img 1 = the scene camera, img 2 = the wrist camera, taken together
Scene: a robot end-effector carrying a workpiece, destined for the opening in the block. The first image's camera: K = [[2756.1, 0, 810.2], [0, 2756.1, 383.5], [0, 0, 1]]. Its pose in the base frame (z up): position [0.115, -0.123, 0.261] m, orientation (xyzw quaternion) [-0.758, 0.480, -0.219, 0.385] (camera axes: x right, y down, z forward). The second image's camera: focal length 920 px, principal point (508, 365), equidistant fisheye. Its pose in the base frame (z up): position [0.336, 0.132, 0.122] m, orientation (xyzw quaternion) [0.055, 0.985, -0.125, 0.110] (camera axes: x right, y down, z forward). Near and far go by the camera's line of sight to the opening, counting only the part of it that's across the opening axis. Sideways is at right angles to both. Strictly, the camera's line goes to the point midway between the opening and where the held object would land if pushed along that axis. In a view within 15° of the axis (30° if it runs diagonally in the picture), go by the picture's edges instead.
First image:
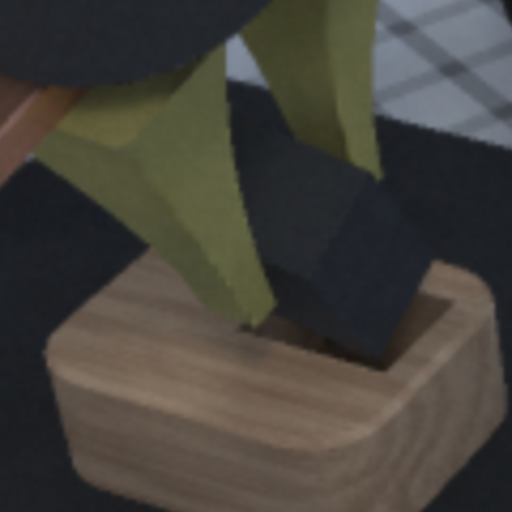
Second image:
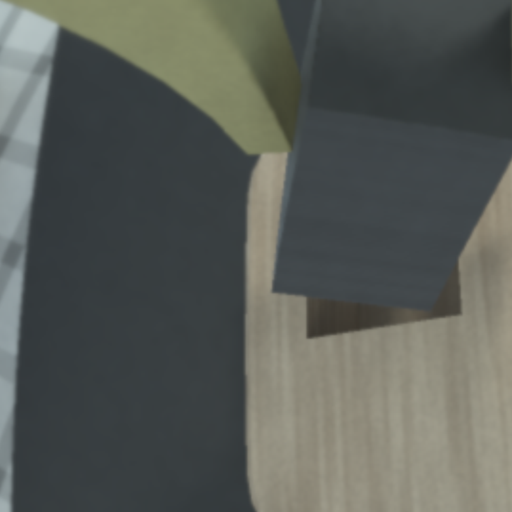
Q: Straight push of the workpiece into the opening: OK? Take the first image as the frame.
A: Not yet. Swing the workpiece's tail end 14° to the right and 30° further from the camera, pivoting on its bottom. Twist it 4° anticlockwise, as seen from its tail end. Then slide it straight in.
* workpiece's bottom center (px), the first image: (336, 278)
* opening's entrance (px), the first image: (346, 315)
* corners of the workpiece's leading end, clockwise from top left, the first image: (296, 198), (435, 259), (377, 360), (238, 298)
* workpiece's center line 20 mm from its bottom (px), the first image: (290, 223)
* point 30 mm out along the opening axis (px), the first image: (315, 139)
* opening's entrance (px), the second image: (378, 221)
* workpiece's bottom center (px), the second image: (357, 205)
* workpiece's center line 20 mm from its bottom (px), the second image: (395, 90)
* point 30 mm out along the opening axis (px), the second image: (258, 97)
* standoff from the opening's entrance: 6.4 mm
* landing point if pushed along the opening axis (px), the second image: (378, 227)
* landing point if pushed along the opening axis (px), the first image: (342, 314)
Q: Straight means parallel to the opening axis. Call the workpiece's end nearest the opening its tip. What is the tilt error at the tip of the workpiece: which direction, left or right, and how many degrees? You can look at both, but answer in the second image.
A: Left, 30°
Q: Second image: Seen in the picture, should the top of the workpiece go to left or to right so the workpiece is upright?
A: left
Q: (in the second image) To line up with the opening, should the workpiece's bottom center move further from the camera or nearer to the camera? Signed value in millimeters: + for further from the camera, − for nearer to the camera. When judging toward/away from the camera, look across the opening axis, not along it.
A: +0.5
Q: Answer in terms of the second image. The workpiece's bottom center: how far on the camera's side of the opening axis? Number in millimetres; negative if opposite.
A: +0.5
